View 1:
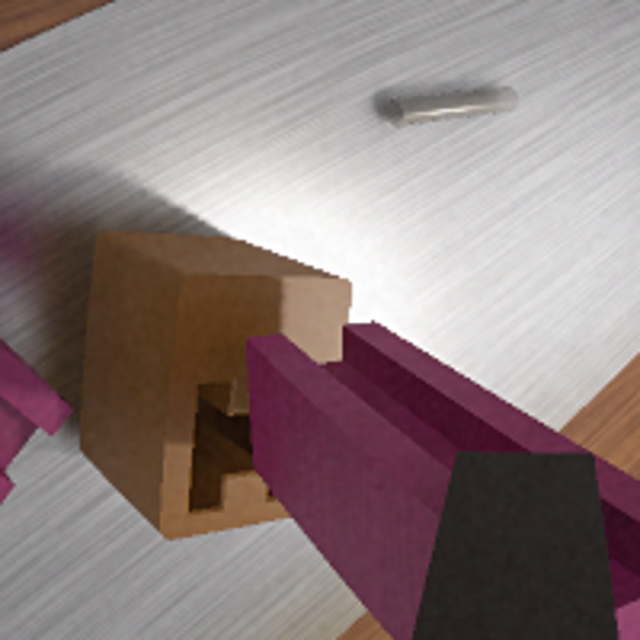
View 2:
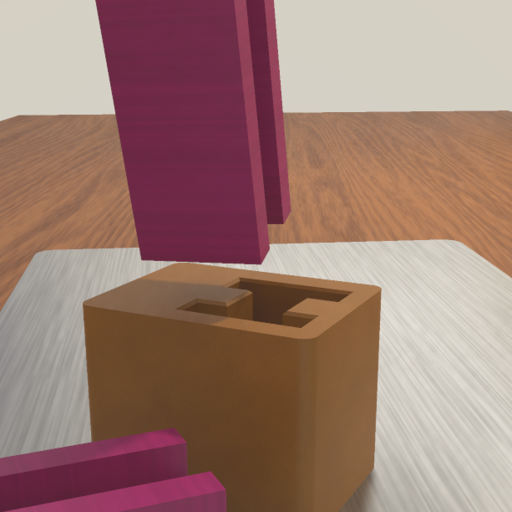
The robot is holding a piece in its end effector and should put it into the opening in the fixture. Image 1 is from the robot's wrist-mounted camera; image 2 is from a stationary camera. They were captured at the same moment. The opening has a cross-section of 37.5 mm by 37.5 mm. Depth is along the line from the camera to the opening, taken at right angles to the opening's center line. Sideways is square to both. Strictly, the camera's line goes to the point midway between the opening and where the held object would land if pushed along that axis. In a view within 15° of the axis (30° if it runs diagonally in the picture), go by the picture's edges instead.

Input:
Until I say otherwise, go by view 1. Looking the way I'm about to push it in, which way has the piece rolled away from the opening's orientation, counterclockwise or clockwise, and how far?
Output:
Counterclockwise, 11°.
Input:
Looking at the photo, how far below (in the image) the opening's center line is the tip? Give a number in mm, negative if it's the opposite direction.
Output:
-20.8
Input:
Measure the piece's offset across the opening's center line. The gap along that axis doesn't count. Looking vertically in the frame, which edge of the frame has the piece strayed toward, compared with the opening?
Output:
The top edge
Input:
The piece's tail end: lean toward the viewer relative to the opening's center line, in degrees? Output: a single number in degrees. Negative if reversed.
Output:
+11
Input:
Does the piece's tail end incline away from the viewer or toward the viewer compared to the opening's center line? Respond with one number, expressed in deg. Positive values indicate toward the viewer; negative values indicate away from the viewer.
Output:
+11
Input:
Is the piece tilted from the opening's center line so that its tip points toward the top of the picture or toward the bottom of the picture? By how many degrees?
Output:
8° up
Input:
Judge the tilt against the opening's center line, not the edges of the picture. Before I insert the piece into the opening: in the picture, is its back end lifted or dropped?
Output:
Dropped
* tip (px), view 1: (314, 394)
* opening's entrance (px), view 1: (251, 444)
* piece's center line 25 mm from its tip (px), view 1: (353, 430)
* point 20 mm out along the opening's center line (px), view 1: (291, 471)
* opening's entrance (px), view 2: (266, 300)
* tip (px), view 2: (218, 234)
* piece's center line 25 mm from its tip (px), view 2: (208, 157)
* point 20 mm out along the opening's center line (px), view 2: (266, 233)
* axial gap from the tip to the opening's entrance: 16.3 mm
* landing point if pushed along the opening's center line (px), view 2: (219, 286)
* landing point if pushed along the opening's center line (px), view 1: (280, 375)
